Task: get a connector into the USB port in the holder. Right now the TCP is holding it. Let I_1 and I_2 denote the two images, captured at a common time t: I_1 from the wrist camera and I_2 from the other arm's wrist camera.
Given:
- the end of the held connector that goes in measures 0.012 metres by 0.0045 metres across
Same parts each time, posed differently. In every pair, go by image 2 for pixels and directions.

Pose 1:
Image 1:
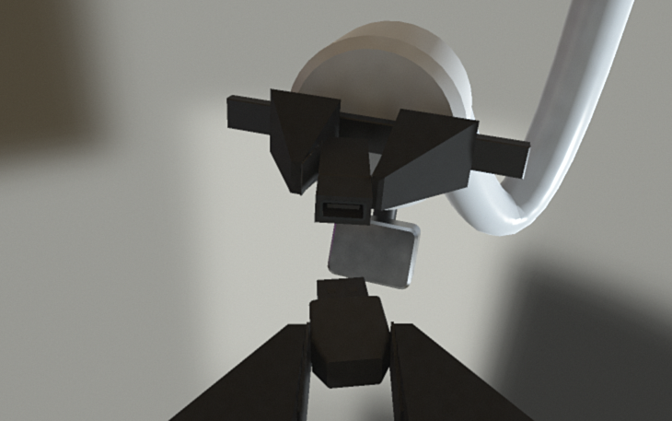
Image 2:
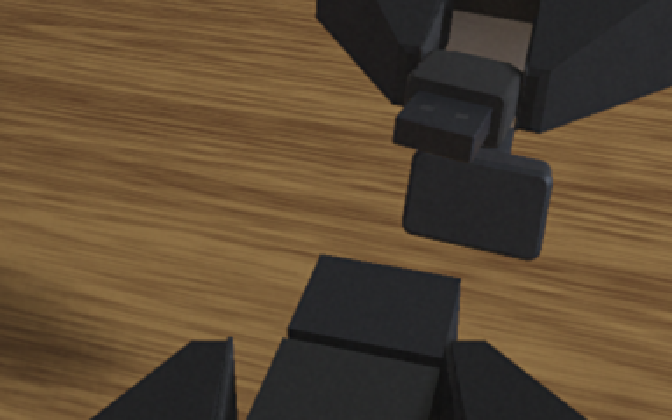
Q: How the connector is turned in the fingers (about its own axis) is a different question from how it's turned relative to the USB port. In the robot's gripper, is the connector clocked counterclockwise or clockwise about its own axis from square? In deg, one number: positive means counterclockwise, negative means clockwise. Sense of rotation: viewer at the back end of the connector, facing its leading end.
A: 0
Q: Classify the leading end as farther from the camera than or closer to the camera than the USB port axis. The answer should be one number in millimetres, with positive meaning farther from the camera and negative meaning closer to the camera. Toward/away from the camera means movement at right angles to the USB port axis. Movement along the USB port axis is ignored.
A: -4.6
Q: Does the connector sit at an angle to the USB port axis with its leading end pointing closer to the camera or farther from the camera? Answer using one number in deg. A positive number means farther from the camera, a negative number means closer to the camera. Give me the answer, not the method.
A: -7
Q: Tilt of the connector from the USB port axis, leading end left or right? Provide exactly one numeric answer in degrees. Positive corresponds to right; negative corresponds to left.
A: -7

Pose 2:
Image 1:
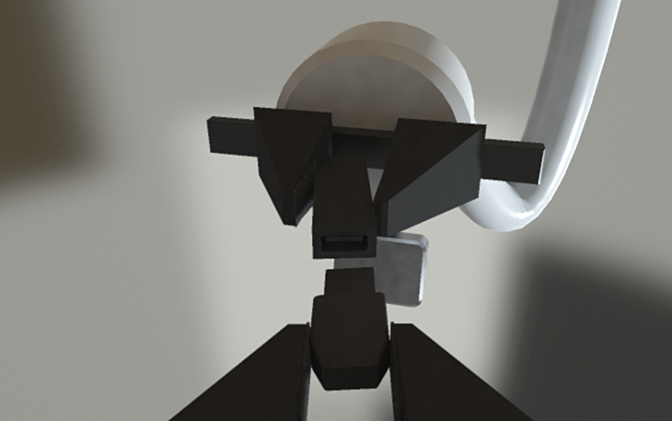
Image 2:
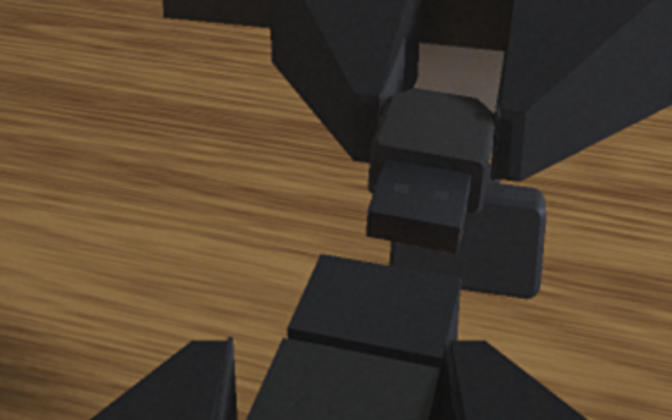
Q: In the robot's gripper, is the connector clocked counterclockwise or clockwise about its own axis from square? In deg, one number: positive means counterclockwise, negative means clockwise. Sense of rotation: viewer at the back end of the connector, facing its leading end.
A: 3
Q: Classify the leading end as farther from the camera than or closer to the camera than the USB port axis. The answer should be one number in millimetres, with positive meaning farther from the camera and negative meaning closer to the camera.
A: -3.4
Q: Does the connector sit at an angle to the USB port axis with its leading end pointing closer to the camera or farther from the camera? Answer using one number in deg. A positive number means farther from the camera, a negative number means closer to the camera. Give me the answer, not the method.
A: -1
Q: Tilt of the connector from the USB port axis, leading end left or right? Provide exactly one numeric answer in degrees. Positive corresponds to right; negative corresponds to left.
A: 2

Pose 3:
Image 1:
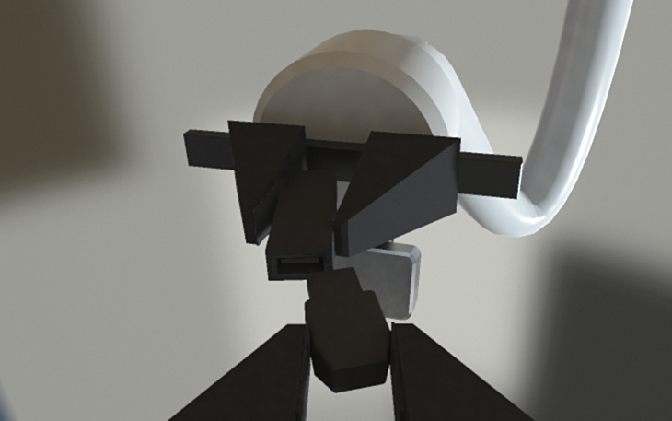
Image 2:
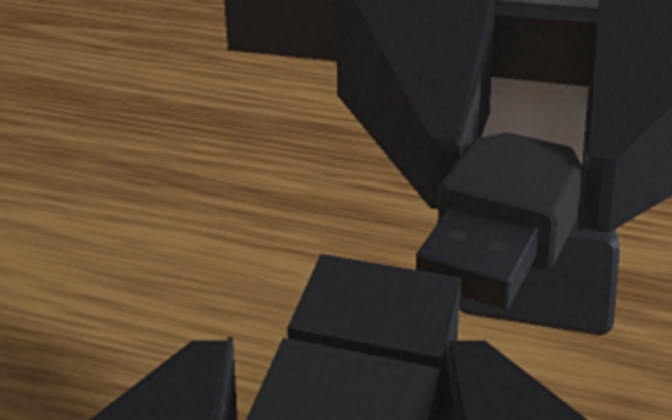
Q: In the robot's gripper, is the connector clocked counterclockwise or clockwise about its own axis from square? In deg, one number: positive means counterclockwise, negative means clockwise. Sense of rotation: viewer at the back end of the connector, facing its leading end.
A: 0
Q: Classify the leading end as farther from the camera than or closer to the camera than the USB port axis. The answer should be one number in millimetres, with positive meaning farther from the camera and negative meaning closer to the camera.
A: -2.1
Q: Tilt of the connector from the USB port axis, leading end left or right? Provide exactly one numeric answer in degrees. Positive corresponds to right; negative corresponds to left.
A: -12

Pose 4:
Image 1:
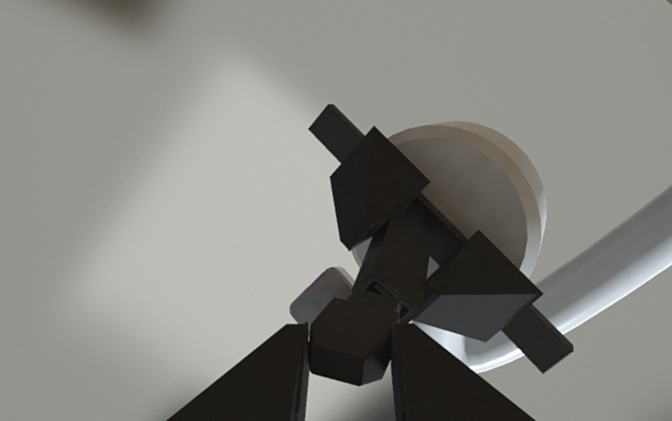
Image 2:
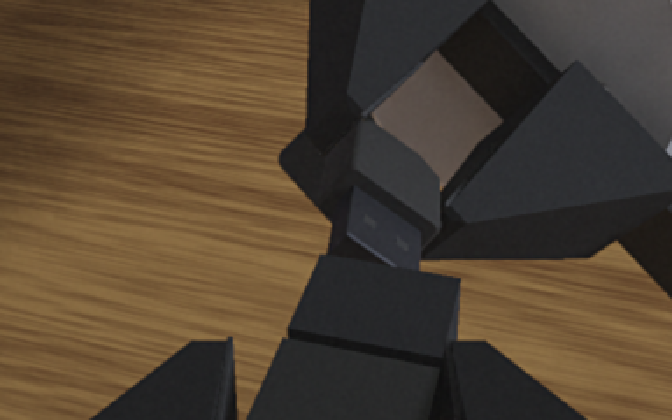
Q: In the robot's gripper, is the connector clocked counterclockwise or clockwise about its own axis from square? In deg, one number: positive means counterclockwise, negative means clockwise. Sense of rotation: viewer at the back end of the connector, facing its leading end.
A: -5
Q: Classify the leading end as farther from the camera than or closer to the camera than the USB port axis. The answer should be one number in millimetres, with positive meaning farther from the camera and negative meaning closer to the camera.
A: 3.0
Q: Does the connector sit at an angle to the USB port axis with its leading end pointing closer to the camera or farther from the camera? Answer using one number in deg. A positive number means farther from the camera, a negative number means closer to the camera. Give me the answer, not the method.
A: -6
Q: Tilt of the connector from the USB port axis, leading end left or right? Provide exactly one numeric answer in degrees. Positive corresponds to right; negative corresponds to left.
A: 9

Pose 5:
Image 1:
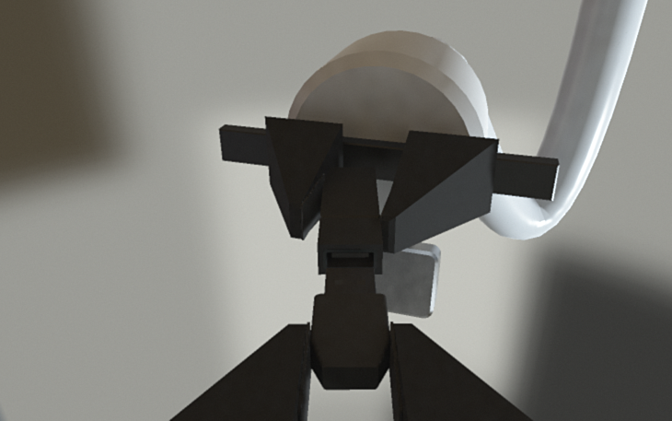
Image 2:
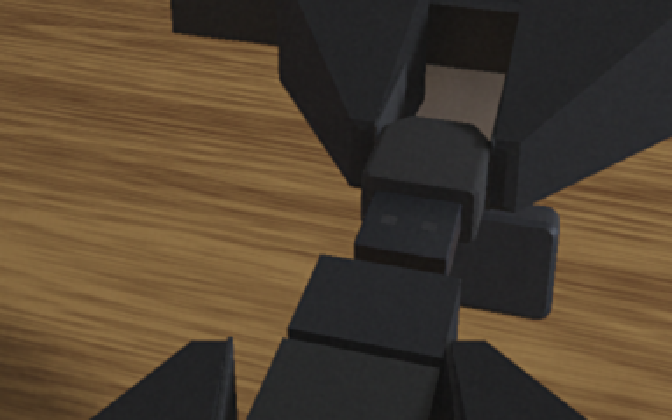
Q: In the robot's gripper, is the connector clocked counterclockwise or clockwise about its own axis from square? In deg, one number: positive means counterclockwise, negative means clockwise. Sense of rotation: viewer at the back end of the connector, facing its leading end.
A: 0
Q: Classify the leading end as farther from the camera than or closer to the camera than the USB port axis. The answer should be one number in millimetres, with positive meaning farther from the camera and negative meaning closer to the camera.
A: 0.0
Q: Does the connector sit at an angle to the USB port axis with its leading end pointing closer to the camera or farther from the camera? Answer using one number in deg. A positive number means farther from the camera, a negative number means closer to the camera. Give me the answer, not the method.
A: 0
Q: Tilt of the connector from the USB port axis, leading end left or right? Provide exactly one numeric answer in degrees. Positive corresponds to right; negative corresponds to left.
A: 0
